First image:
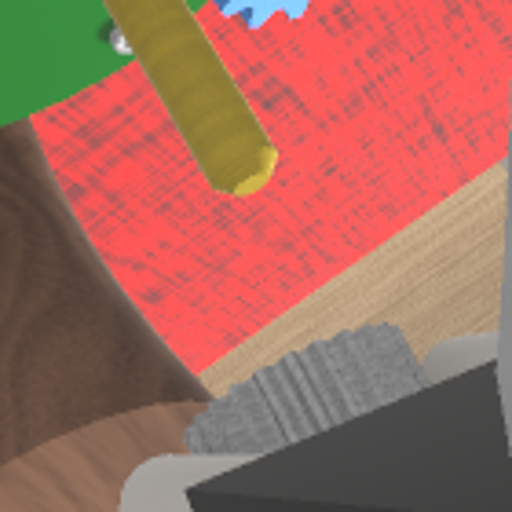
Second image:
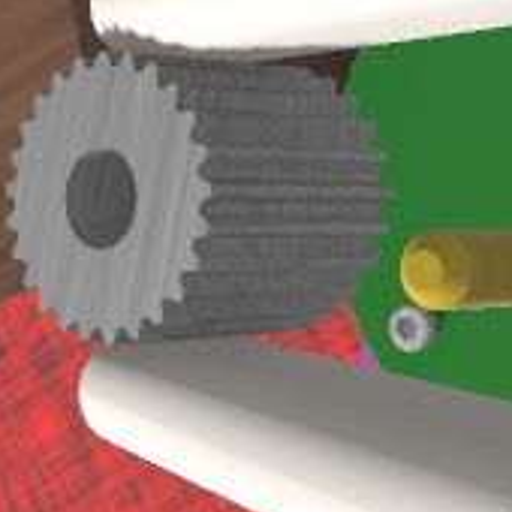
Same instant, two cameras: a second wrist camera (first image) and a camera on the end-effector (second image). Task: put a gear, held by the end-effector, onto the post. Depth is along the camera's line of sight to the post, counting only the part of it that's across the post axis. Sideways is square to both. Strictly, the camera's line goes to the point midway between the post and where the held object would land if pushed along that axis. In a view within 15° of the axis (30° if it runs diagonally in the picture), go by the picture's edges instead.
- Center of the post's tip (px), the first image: (252, 184)
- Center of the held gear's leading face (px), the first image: (292, 386)
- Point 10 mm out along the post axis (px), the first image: (301, 271)
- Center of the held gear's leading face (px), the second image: (277, 200)
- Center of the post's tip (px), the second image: (423, 270)
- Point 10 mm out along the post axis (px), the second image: (352, 273)
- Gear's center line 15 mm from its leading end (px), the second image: (146, 198)
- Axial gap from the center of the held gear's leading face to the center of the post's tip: 20 mm
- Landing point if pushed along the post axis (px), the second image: (425, 201)
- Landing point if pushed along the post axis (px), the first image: (194, 204)
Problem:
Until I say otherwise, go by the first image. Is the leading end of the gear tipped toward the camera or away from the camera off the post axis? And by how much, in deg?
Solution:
0°
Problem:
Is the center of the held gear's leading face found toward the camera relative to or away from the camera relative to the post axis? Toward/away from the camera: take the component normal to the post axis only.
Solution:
Toward
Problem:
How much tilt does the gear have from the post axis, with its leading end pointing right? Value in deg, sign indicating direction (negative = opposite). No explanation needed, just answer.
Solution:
0
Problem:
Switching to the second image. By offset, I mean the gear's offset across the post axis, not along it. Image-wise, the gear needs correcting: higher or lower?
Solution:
Lower
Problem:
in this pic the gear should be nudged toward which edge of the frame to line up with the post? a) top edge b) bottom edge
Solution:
b
